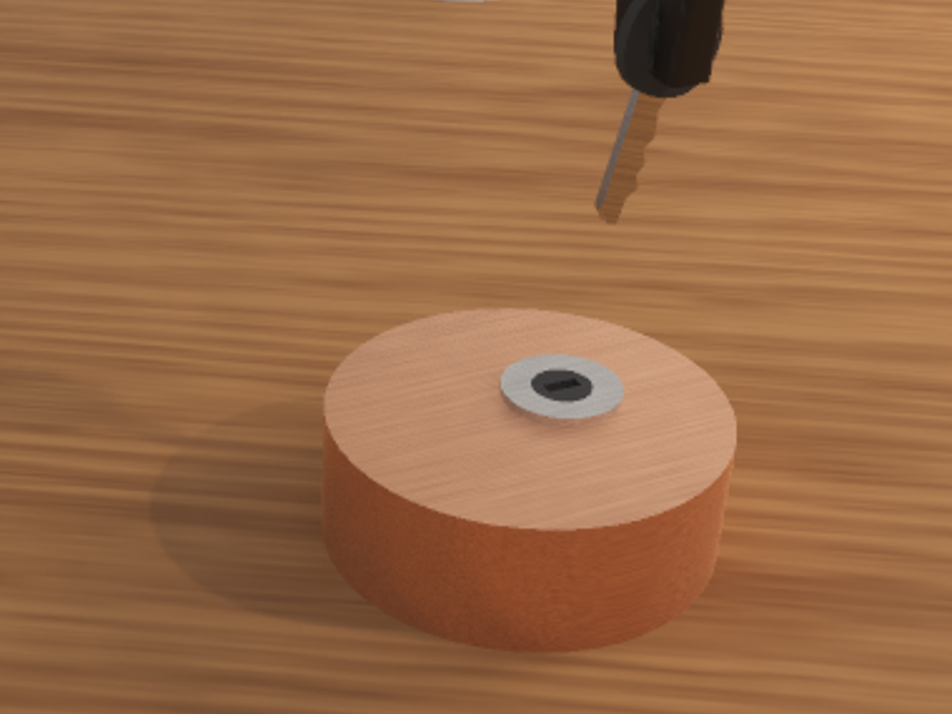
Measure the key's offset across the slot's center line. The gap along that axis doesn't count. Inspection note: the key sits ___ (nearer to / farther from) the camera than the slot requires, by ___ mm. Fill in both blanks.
Farther from, 4 mm

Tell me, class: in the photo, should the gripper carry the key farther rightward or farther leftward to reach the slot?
It should carry it farther leftward.

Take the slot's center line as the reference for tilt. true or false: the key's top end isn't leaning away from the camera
false

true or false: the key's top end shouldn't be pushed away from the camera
true

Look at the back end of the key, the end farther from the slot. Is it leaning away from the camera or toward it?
Away

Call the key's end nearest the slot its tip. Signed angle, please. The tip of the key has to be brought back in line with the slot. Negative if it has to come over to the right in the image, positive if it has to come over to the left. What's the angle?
-12°

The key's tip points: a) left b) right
a
